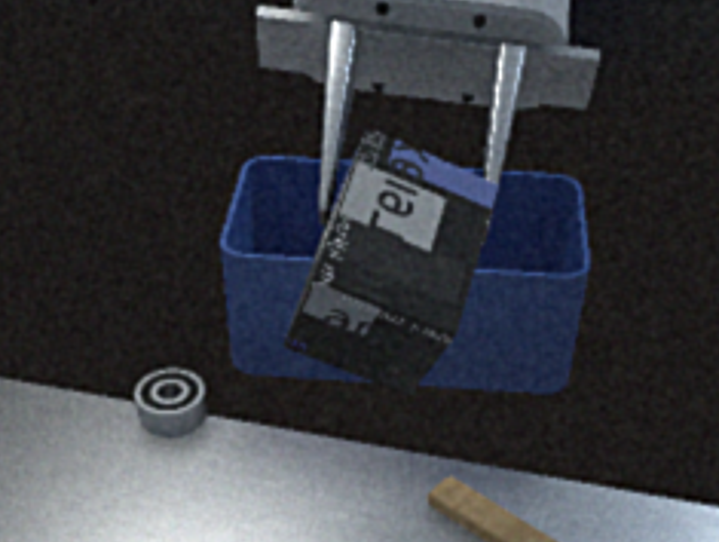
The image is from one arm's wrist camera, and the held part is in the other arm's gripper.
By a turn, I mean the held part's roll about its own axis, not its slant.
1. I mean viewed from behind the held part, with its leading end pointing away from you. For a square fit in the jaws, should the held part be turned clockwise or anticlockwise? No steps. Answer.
Clockwise
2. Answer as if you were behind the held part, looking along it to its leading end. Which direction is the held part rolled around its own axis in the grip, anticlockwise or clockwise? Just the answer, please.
Anticlockwise
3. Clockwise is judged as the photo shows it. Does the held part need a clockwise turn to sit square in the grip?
No
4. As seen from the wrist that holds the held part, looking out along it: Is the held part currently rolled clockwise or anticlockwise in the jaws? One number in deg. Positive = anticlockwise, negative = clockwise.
+14.5
